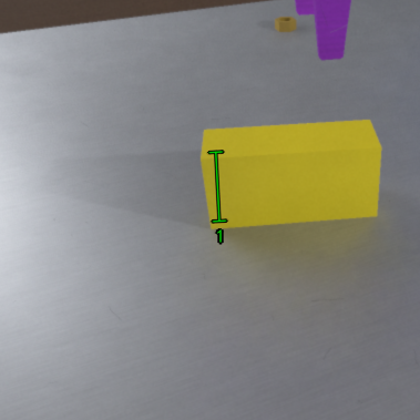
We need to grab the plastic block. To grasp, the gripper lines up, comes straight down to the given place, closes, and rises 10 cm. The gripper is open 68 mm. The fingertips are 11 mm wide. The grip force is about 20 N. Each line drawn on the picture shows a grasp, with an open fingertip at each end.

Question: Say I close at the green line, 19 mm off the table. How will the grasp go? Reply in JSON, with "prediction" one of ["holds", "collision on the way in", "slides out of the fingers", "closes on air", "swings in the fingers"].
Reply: {"prediction": "holds"}
